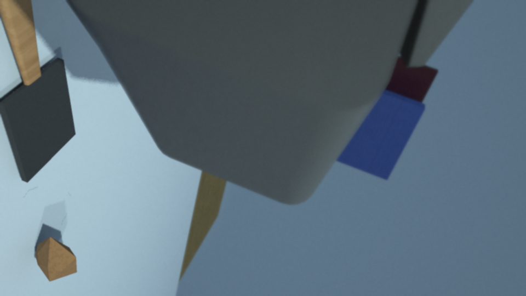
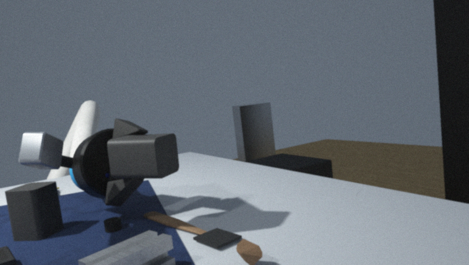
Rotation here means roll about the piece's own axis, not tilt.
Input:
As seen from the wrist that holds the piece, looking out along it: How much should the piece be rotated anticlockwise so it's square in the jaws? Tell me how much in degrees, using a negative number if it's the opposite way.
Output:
22
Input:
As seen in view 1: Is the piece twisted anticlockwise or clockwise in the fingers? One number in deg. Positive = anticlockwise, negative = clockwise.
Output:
-22
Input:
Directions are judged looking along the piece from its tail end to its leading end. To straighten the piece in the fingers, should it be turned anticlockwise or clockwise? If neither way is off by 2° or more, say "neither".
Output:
anticlockwise
